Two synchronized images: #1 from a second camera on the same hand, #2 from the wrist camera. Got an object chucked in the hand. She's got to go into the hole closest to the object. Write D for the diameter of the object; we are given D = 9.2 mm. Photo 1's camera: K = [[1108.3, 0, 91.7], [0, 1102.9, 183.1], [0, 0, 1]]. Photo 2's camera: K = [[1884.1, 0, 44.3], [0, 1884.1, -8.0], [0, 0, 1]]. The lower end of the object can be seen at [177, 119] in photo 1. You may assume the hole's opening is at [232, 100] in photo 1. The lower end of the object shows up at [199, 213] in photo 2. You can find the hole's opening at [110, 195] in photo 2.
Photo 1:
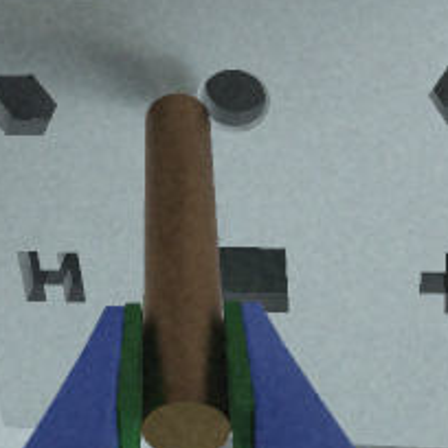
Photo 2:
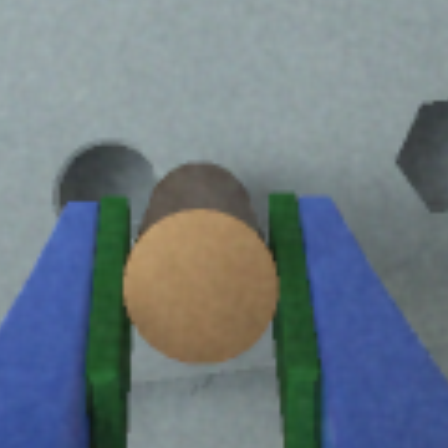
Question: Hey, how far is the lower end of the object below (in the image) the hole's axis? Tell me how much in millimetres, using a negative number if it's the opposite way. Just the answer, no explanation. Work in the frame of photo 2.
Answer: 0.3
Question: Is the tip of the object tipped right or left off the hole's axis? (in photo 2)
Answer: Right
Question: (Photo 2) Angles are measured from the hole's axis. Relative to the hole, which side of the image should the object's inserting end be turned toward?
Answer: Left
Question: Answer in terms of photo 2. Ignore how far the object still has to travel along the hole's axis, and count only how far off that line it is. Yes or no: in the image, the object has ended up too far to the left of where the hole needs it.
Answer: No
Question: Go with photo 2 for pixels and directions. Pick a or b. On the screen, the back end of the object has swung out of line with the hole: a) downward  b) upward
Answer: b
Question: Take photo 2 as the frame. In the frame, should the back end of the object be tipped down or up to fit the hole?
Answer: down
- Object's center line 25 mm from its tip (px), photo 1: [180, 237]
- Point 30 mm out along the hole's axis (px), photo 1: [209, 211]
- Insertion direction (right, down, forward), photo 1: [0.20, -0.52, 0.83]
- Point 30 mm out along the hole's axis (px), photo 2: [153, 271]
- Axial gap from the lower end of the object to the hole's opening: 7.5 mm
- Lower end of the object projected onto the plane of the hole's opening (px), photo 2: [187, 197]
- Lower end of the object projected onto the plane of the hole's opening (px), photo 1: [184, 95]
